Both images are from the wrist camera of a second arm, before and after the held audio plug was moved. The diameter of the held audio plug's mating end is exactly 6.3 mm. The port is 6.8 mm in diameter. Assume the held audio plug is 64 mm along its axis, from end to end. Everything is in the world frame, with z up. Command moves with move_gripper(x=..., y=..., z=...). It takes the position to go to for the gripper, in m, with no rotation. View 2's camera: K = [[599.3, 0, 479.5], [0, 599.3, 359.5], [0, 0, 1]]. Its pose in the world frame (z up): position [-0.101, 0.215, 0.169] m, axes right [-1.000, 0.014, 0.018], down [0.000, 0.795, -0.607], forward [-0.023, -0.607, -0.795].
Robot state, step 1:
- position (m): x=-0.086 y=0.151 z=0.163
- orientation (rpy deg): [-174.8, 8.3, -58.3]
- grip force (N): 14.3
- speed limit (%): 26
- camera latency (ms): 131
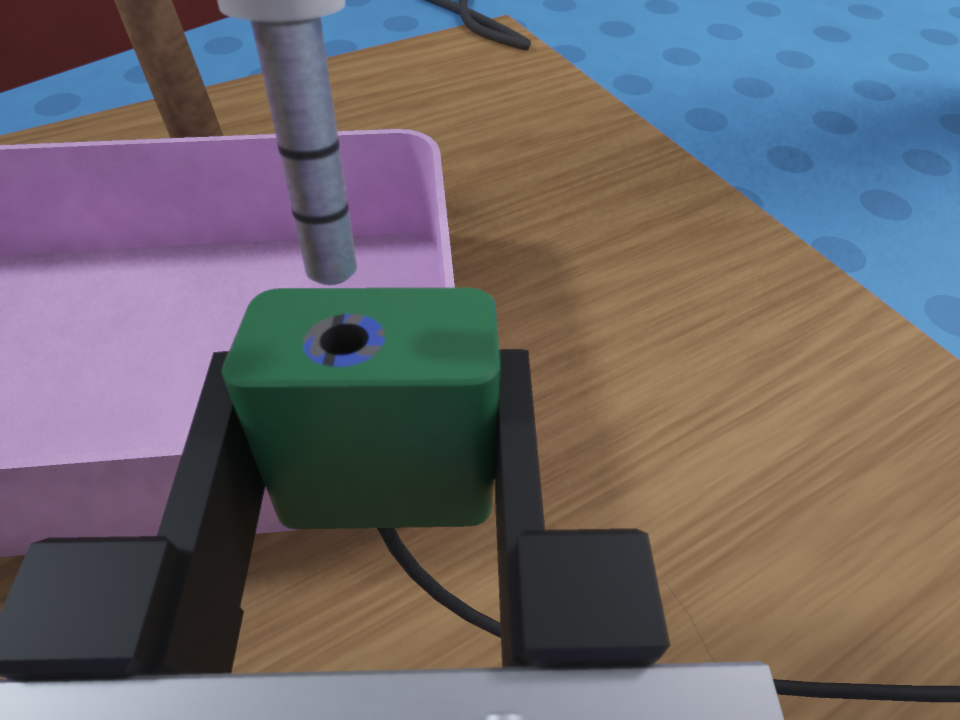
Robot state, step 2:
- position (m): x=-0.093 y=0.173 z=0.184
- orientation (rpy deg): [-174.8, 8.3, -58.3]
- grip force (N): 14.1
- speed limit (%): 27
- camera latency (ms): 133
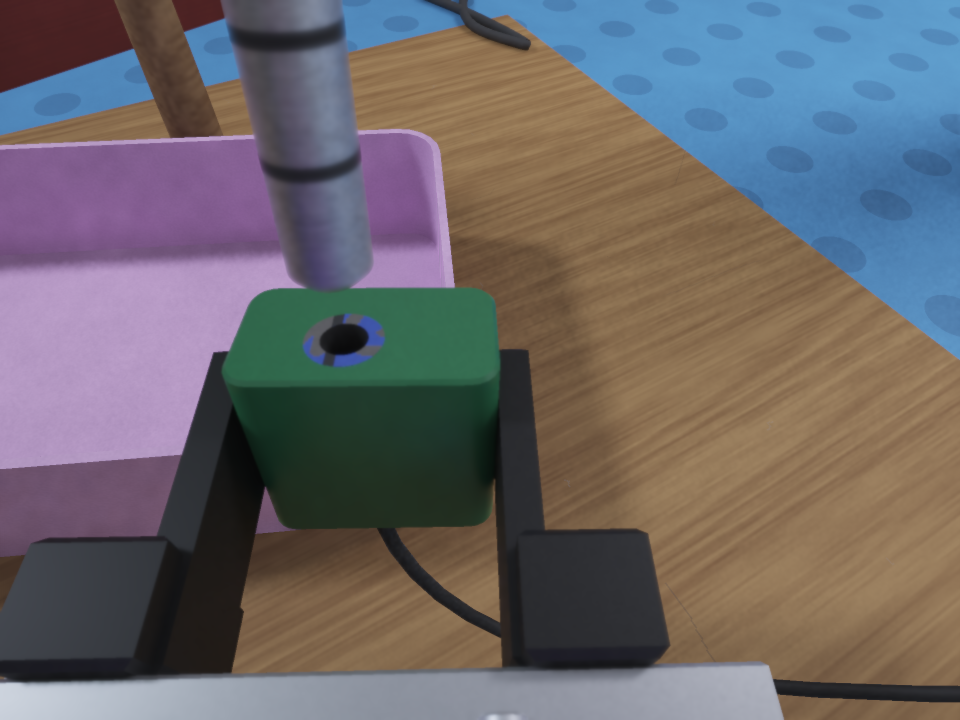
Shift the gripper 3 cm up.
move_gripper(x=-0.093, y=0.173, z=0.214)
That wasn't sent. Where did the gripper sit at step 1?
x=-0.086 y=0.151 z=0.163
